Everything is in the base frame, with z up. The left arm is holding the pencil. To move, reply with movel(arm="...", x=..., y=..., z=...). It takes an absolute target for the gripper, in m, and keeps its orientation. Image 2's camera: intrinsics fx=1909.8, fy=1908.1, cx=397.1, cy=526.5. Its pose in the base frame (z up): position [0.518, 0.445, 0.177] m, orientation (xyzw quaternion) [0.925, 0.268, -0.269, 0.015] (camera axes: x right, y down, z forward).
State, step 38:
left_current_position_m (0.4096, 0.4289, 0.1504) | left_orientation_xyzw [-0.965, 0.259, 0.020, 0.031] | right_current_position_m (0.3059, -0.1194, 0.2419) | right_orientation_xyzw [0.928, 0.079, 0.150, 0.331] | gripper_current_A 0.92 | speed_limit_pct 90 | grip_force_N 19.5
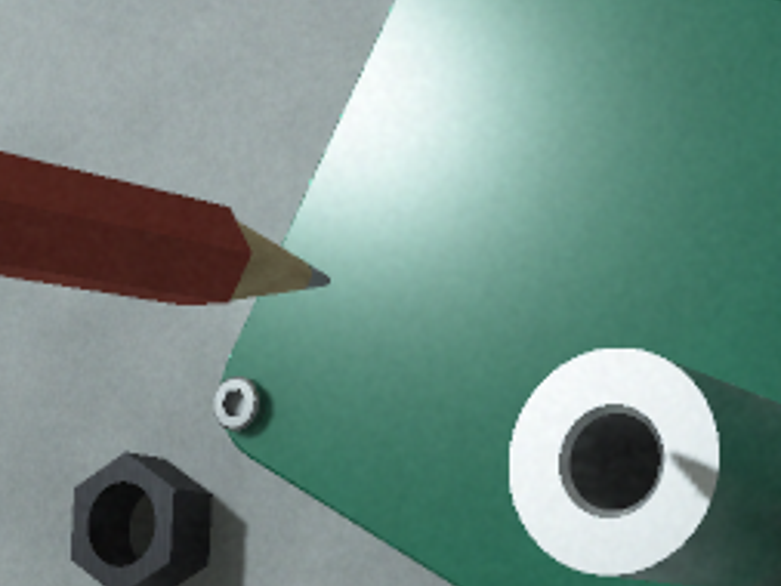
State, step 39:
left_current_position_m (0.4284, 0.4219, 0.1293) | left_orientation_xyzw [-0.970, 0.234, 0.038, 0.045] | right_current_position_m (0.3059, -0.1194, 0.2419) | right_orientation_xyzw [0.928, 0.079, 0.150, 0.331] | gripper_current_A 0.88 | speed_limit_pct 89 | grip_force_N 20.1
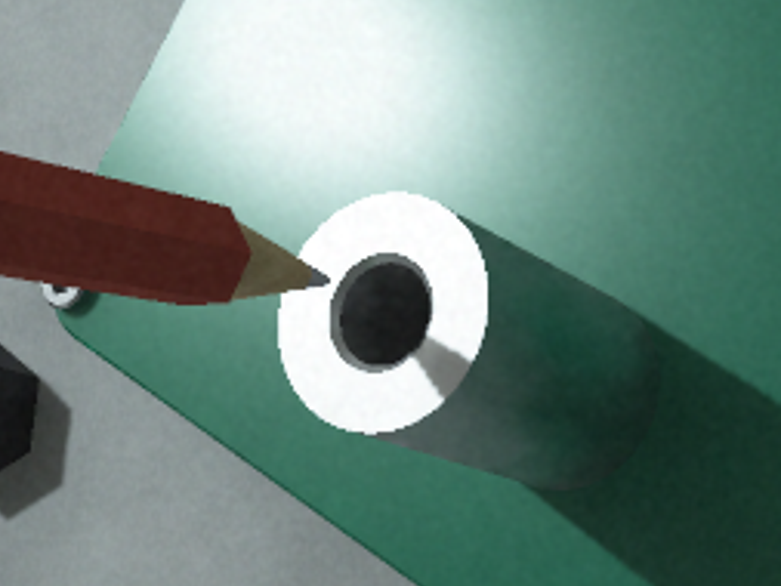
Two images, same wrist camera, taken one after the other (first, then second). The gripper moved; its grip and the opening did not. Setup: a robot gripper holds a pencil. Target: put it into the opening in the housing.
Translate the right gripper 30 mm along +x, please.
movel(arm="right", x=0.3359, y=-0.1194, z=0.2419)
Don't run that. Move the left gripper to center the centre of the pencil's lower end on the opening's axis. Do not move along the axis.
movel(arm="left", x=0.4313, y=0.4216, z=0.1293)
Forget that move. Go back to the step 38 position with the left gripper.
movel(arm="left", x=0.4096, y=0.4289, z=0.1504)
